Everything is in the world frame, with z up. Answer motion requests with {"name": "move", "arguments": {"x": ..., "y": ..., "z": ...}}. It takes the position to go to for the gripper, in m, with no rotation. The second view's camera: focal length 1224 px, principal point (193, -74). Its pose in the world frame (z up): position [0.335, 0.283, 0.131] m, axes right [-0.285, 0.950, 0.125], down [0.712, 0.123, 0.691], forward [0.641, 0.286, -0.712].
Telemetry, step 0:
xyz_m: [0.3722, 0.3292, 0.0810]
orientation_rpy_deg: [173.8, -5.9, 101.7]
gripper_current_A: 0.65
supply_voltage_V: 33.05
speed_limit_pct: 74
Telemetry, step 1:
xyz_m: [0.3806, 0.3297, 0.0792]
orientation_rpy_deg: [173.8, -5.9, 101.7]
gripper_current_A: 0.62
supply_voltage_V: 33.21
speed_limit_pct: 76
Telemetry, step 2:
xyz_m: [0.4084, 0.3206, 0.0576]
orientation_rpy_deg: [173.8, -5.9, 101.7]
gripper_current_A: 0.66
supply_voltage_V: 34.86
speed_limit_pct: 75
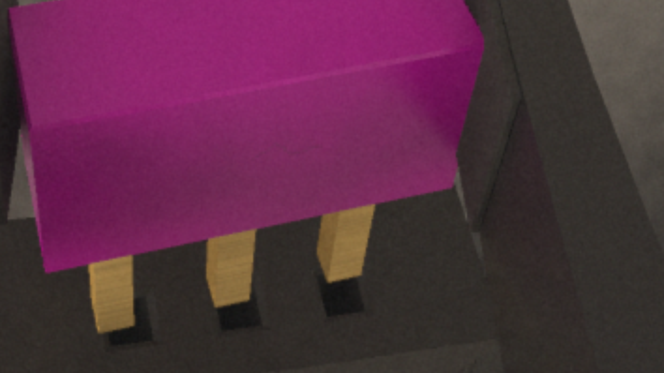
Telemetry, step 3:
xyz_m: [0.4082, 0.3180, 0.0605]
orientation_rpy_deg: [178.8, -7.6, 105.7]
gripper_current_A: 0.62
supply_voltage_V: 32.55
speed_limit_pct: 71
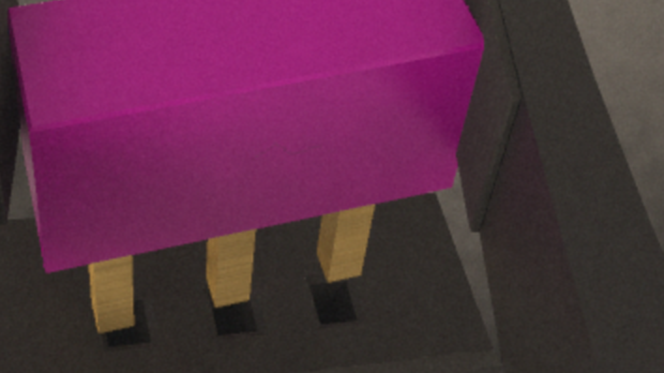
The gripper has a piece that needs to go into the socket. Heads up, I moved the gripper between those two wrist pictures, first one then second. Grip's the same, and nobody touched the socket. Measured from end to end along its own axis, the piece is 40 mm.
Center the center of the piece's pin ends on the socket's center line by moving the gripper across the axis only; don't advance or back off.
{"name": "move", "arguments": {"x": 0.4082, "y": 0.3206, "z": 0.0605}}

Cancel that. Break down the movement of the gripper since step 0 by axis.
[0.0360, -0.0112, -0.0205]

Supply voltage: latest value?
32.55 V
